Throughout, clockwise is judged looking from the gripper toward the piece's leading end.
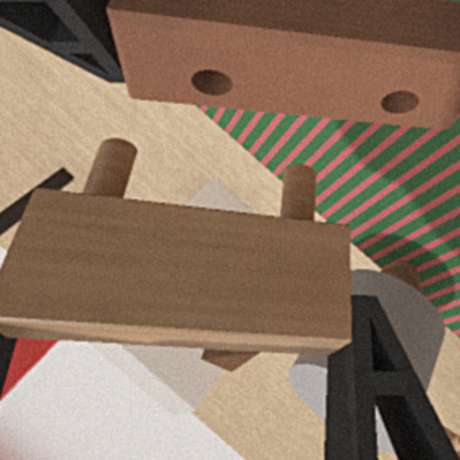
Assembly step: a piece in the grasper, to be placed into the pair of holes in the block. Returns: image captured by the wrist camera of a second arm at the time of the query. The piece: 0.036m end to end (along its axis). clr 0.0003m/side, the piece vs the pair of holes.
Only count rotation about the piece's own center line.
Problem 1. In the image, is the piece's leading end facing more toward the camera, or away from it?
Away
